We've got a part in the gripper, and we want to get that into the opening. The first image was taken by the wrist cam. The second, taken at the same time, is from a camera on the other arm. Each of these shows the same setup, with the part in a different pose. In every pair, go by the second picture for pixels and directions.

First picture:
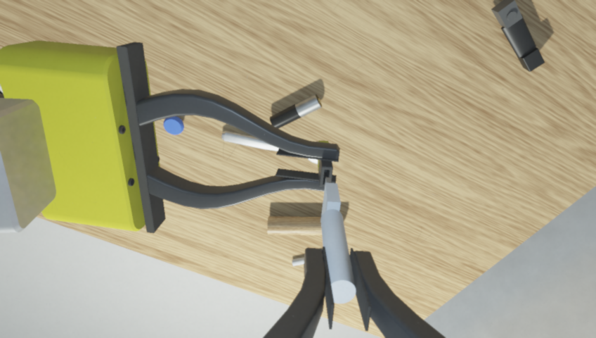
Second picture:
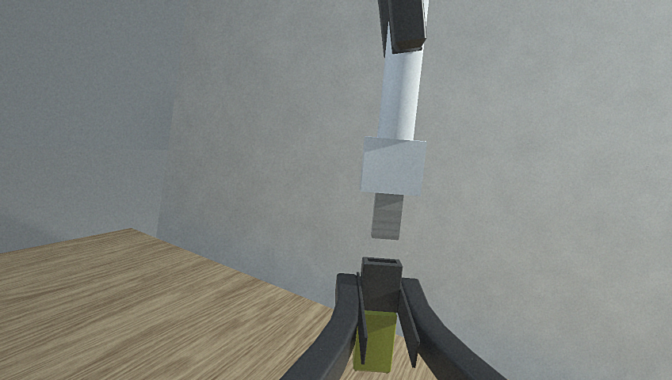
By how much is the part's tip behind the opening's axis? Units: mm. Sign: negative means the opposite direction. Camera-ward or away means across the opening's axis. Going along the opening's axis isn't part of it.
0.0

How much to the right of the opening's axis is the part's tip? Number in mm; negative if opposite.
0.0

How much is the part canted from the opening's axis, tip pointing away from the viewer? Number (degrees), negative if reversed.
0

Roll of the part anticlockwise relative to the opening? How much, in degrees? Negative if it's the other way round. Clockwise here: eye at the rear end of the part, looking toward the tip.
0

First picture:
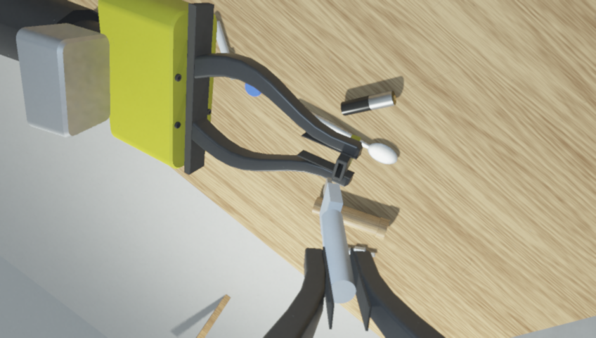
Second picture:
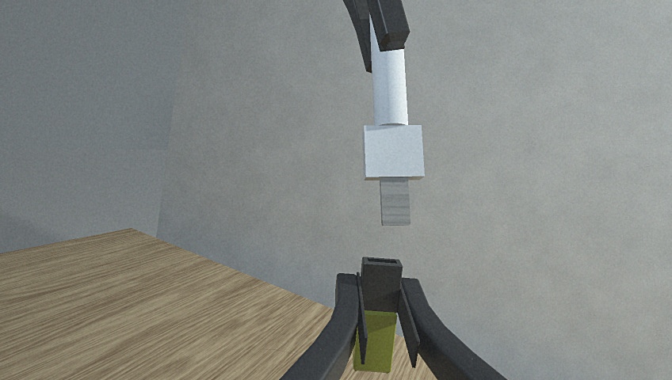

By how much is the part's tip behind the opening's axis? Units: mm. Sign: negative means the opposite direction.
-2.0

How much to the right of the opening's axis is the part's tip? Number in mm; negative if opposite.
3.2

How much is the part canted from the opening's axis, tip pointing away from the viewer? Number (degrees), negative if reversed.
-18

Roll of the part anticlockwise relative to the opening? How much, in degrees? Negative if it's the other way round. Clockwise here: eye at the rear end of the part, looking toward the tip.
1

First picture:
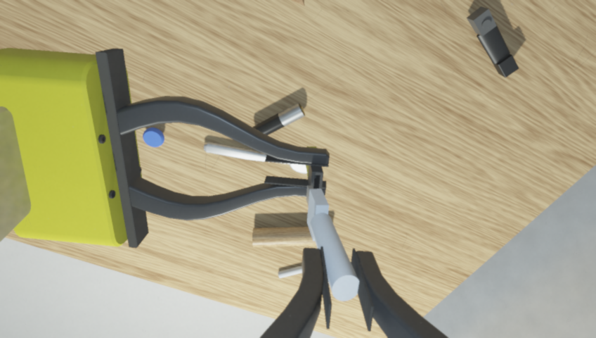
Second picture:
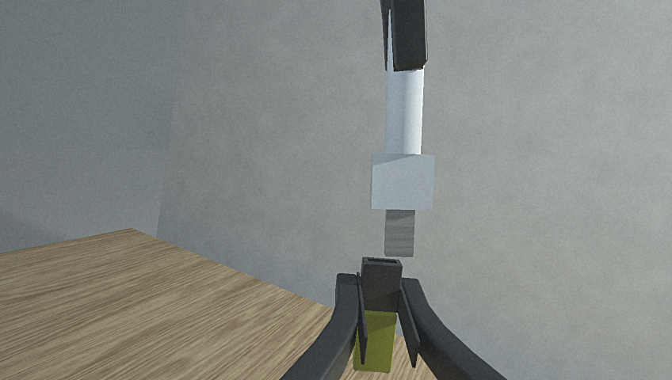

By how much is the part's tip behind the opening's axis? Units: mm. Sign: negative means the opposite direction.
-3.5

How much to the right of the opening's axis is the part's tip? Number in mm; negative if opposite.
5.1

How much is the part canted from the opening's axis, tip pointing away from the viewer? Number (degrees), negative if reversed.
-4

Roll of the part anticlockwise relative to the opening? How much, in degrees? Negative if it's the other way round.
0

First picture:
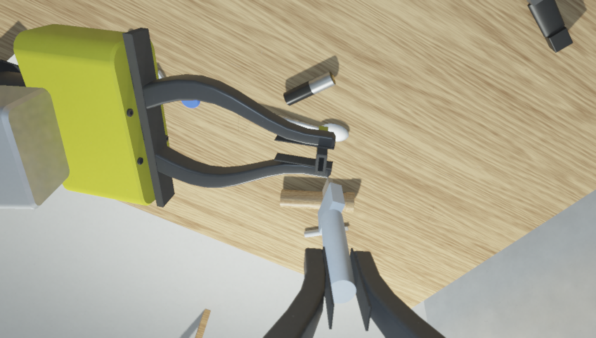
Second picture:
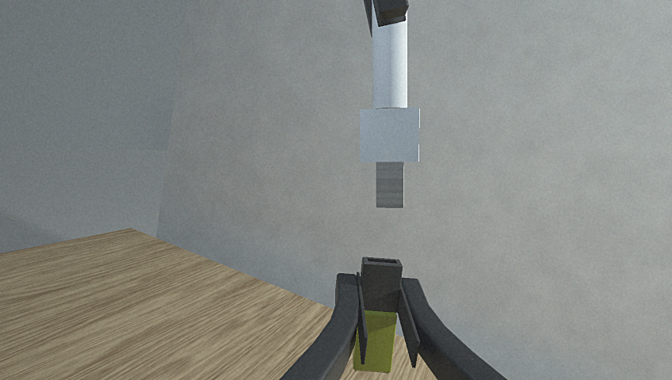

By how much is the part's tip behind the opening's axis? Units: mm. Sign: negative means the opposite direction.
4.3

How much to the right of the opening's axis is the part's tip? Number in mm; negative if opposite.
0.7

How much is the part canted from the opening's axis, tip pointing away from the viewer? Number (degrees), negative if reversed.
-3

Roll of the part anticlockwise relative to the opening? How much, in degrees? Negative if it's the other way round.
-14
